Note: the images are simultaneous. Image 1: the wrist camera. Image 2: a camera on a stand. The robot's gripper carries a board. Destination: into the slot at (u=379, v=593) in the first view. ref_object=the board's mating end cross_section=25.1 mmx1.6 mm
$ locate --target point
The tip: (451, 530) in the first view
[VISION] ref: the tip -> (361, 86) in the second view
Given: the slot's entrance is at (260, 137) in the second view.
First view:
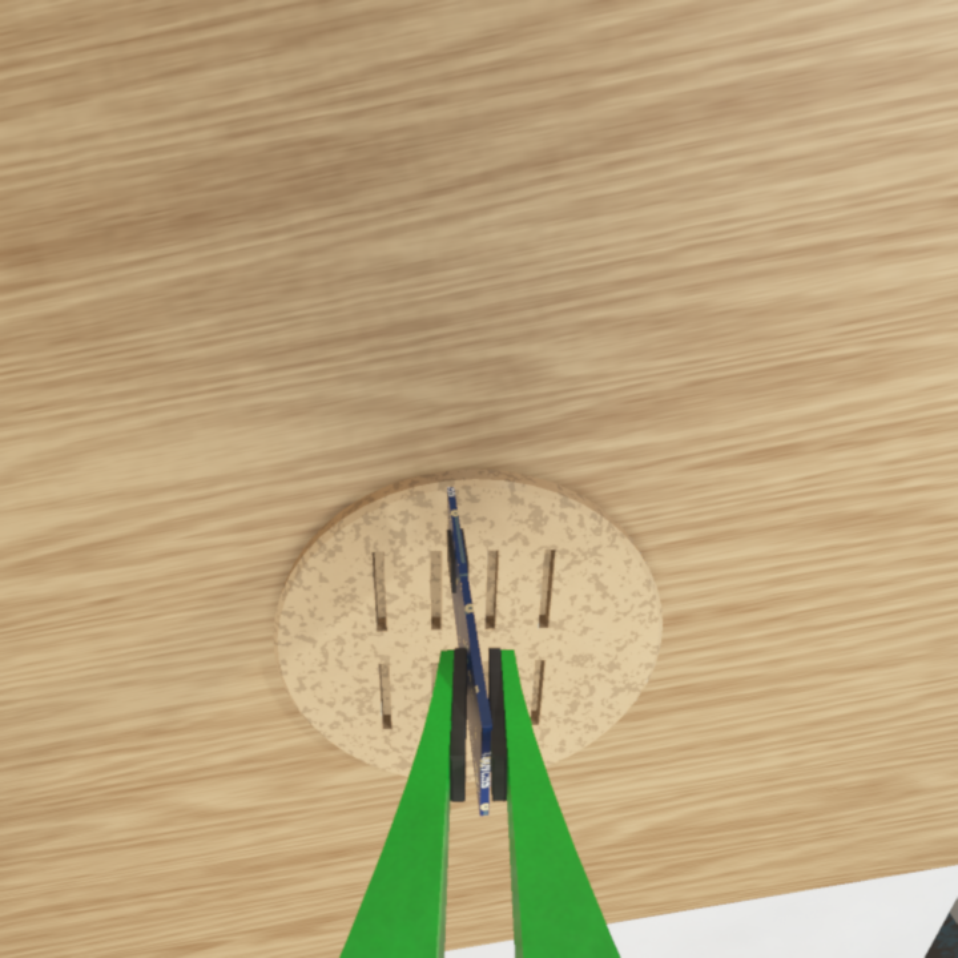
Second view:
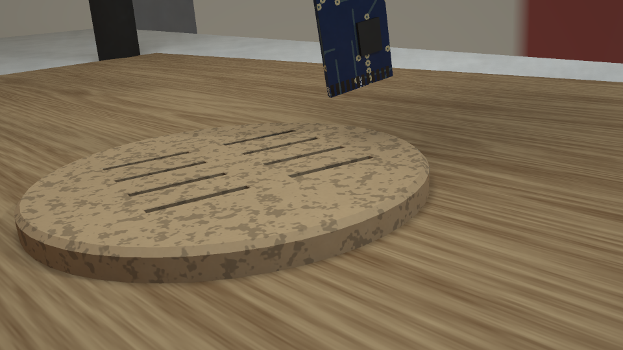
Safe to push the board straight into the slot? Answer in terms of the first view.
No. Swing the board's rear end 4 deg left and 7 deg to the near side, pivoting on its tip. Shift the board 16.8 mm left and 29.8 mm to the far side. Then guide it straight in.
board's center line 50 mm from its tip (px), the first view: (477, 719)
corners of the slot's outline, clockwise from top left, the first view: (371, 552), (383, 552), (386, 631), (376, 631)
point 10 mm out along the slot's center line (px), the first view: (376, 617)
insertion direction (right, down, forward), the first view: [-0.06, -0.46, 0.89]
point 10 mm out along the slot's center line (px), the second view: (257, 107)
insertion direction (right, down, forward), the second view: [0.07, 0.95, 0.30]
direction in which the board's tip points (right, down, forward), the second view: [0.15, 0.90, 0.42]
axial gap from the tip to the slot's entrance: 14.7 mm
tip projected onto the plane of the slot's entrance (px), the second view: (363, 130)
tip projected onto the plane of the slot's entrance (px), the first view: (449, 499)
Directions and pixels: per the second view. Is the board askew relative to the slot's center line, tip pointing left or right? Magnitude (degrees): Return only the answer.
right, 5 deg
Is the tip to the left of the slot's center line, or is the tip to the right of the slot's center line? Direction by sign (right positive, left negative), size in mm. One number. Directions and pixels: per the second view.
34.1
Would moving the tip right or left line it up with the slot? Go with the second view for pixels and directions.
left
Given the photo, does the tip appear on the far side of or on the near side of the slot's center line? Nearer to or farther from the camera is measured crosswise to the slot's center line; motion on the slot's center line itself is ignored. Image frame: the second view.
near side
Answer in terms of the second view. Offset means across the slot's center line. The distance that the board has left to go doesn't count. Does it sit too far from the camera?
No.
